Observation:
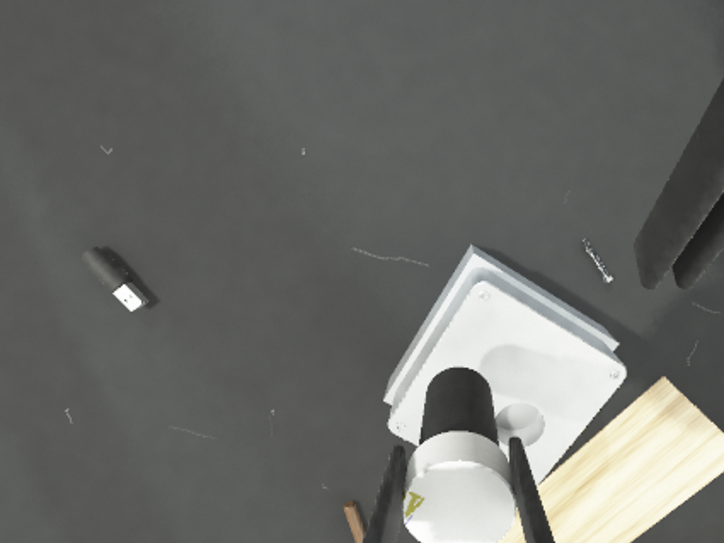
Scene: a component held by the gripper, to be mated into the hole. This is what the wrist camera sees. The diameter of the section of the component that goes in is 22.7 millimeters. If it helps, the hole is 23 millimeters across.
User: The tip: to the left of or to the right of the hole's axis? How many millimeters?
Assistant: Left, 21.1 mm
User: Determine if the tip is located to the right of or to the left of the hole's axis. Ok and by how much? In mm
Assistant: Left, 21.1 mm
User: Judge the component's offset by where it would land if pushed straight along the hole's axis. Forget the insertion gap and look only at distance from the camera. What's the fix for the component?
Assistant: Move it away from the camera.
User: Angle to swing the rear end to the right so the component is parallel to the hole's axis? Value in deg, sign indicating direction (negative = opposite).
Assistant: 1
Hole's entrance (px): (519, 425)
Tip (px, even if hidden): (458, 395)
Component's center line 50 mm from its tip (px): (458, 483)
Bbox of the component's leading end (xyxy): [430, 369, 487, 420]
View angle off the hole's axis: 31°
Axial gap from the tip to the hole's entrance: 37.7 mm
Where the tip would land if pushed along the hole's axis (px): (457, 356)
